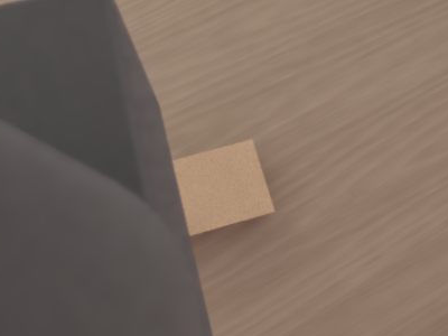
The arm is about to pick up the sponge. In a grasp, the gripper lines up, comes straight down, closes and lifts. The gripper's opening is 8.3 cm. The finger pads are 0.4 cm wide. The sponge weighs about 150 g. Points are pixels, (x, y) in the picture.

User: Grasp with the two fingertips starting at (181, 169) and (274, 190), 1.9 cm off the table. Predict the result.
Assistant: A finger hits the sponge on the way in.
